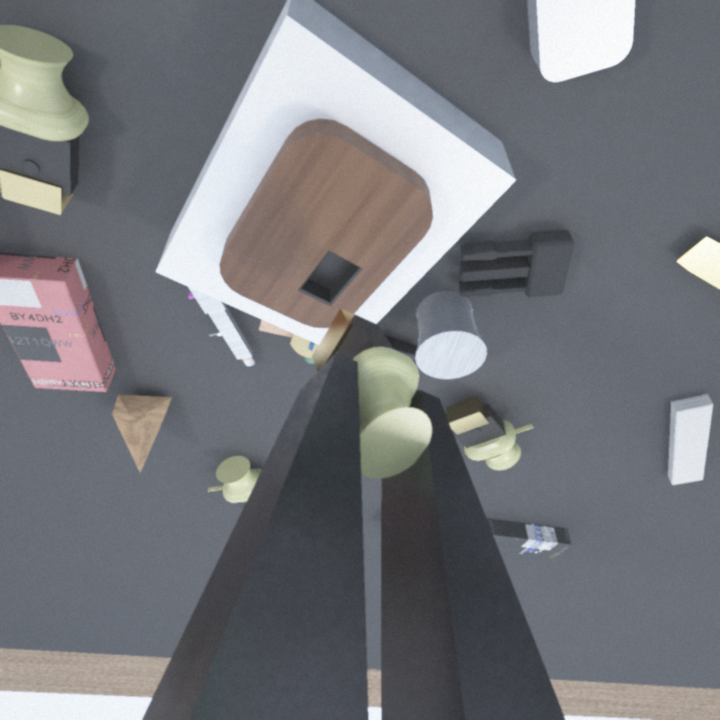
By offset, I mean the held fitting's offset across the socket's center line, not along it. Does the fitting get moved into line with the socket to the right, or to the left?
left
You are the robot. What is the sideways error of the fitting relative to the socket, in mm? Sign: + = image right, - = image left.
+4.1 mm
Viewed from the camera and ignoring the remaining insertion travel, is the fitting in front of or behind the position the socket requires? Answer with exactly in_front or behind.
behind
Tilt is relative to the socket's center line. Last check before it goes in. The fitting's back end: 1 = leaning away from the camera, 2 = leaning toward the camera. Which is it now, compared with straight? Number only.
2
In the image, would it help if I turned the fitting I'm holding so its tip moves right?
Yes
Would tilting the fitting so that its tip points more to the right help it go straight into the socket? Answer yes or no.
yes
